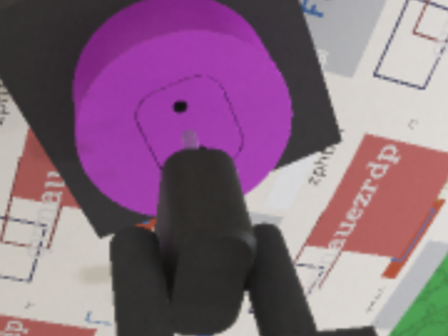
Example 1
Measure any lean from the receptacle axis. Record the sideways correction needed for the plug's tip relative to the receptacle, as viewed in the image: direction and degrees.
Left, 3°
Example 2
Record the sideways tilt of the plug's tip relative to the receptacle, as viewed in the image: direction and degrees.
Right, 3°
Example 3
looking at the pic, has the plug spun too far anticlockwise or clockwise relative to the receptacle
clockwise
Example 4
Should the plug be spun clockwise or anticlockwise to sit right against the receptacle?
anticlockwise
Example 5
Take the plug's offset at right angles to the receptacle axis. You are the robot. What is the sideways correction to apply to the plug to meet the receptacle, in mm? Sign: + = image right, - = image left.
+4.3 mm
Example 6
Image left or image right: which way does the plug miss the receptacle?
Image left
